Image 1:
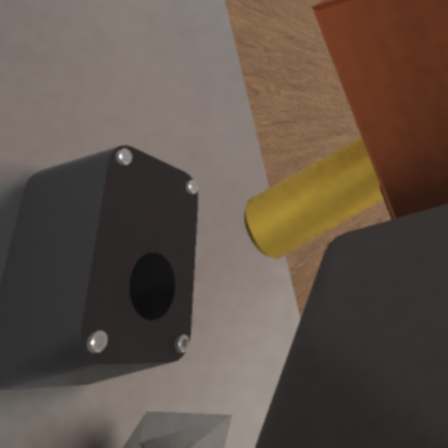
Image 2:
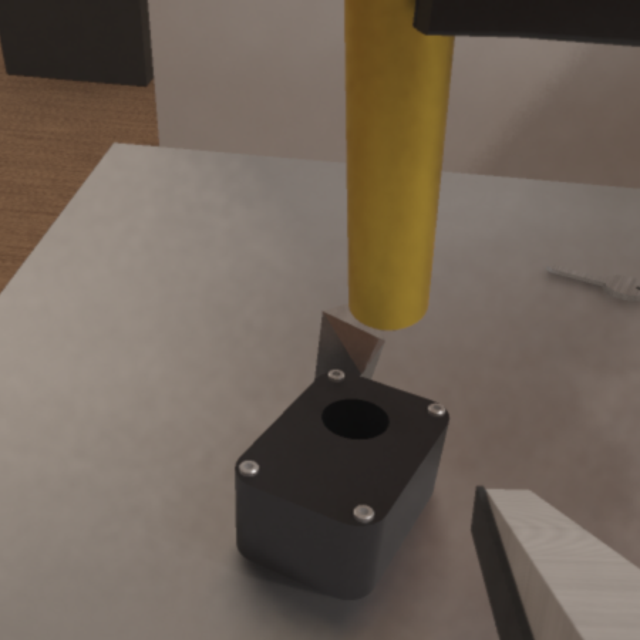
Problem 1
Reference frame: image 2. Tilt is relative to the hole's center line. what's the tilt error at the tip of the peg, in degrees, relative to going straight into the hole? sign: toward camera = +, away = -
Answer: -13°
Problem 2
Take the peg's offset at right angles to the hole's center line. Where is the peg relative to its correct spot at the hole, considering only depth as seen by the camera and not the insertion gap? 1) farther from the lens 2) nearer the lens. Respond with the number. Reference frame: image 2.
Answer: 2
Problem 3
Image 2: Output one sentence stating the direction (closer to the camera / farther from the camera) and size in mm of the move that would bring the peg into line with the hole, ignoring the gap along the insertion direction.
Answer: Move it 7.8 mm farther from the camera.
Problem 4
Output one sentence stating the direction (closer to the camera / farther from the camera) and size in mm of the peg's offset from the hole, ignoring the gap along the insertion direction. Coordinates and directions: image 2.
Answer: The peg is 7.8 mm closer to the camera.
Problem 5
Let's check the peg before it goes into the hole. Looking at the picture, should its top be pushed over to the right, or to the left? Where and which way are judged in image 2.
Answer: Right
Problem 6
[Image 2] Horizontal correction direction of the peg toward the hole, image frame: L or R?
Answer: L
